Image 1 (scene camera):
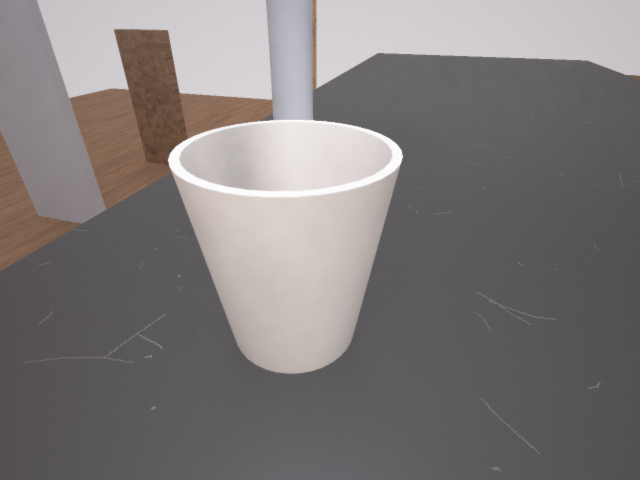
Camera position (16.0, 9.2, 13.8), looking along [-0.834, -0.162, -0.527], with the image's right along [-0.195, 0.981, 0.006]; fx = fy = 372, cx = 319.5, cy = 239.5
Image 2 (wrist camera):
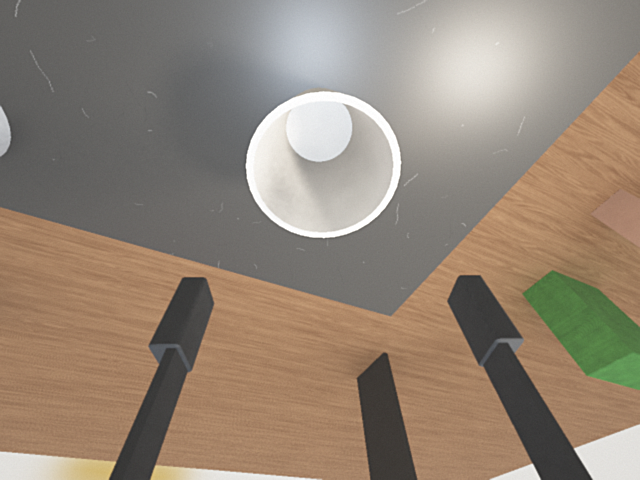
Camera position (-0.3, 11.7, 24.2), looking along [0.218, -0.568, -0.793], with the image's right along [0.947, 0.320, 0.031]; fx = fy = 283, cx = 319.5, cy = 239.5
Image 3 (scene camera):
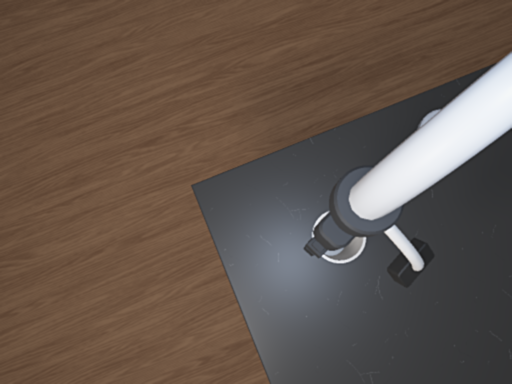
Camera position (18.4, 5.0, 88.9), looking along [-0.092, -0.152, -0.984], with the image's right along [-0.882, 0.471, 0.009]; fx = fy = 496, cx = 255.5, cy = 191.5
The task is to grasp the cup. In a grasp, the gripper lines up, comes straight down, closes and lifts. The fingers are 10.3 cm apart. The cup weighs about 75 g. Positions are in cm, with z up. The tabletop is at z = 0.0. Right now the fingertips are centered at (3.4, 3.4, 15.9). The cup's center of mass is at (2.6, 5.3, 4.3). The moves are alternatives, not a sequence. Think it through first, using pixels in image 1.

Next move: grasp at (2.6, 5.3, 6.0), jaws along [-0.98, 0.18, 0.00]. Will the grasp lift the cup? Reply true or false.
Open fingertips: (220, 294) and (332, 178)
Their height above the table: 6.0 cm
Way in: clear.
The fingers overlap it by 3.2 cm from their tips.
Width at the pads: 8.5 cm
Once gripped, the pads press on it about 10° from head-on.
Weight: about 75 g
Center of mass: (292, 254), 0.1 cm horizontally from the middle of where it's gripped
The pads can hold that.
Answer: true

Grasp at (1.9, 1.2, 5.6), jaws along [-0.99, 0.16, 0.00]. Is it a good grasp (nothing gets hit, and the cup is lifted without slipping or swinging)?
Open fingertips: (124, 277) and (261, 174)
Their height above the table: 5.6 cm
Way in: clear.
The fingers overlap it by 3.6 cm from their tips.
They meet a corner or a slope.
That's too steep for friction to hold.
Answer: No

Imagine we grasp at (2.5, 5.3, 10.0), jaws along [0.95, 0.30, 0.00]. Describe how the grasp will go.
Open fingertips: (283, 98) and (294, 181)
Their height above the table: 10.0 cm
Way in: clear.
Between the pads: nothing. They close 0.8 cm short of it.
Answer: The fingers miss it, and close on air.
